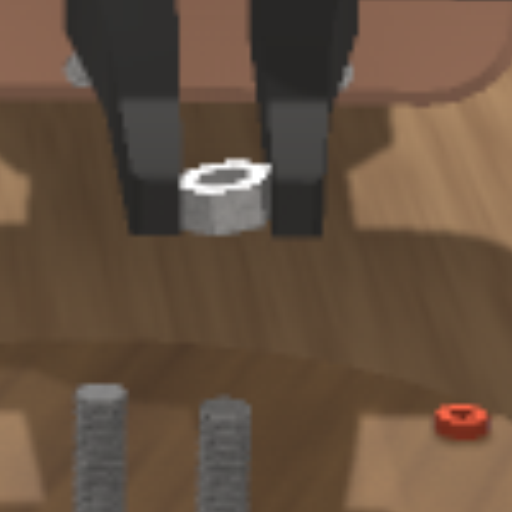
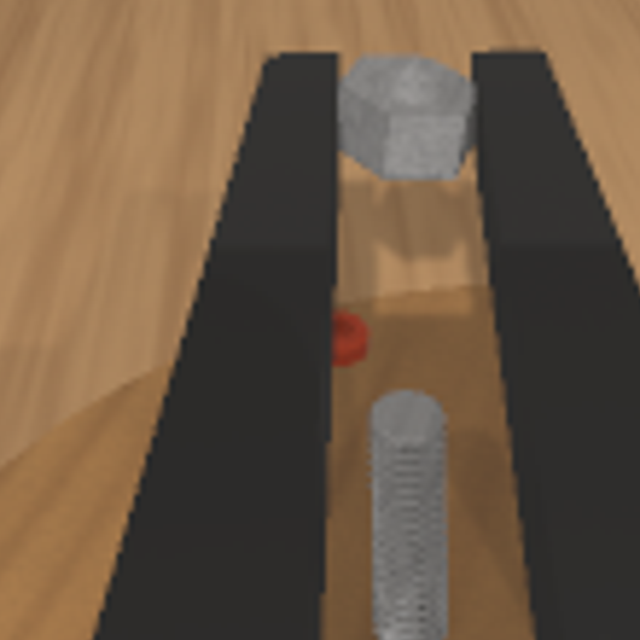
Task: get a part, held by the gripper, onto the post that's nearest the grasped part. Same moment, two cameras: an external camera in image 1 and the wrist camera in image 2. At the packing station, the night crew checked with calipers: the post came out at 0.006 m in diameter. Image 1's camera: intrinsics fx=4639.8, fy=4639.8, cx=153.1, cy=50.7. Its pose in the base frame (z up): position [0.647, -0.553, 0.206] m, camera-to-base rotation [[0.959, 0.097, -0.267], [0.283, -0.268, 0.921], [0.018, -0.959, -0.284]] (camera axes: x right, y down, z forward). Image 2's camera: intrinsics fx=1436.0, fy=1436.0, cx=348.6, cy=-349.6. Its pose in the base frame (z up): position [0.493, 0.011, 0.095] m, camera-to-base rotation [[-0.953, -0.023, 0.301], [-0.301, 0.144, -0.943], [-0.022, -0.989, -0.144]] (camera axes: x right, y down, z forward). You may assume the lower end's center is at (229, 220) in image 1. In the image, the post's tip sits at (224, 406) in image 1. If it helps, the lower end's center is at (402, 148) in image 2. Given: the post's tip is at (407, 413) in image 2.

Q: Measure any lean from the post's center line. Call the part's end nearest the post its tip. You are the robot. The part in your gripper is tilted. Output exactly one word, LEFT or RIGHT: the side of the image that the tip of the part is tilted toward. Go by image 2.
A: LEFT

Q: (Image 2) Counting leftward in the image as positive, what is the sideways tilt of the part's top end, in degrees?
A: -9°
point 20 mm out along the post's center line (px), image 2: (402, 170)
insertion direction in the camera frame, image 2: [0.02, 0.99, 0.14]
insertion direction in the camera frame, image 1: [-0.02, 0.96, 0.28]
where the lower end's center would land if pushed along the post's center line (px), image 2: (407, 414)
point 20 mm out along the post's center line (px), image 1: (229, 236)
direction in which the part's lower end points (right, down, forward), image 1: [0.13, 0.95, 0.28]
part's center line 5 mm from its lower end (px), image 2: (411, 86)
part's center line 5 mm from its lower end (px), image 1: (223, 177)
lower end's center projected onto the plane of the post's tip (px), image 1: (224, 406)

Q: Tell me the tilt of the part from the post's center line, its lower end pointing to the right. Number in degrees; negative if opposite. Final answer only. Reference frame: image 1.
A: 9

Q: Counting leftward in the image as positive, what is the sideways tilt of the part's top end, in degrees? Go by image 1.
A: 9°
